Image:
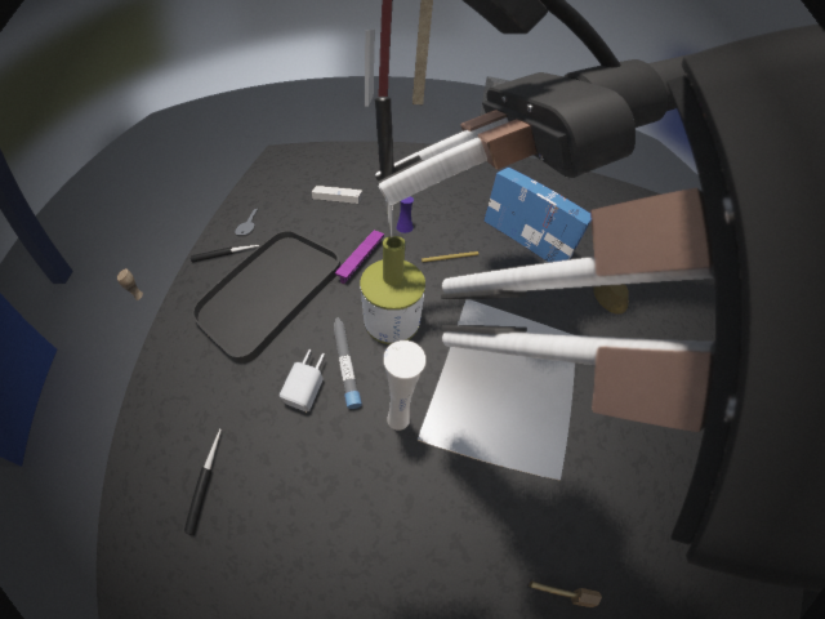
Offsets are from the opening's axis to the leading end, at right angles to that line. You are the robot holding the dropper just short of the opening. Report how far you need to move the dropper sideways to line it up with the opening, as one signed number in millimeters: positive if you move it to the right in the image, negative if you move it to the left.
+1.8 mm

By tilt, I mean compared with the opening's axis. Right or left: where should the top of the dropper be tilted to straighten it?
right

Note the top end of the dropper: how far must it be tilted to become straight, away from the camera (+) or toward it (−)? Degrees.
-8°

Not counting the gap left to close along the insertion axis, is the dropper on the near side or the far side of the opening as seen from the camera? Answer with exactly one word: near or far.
far

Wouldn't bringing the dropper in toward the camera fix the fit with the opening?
Yes

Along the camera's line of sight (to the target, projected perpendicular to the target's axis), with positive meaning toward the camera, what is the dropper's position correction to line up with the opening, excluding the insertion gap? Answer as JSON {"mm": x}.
{"mm": 3.4}
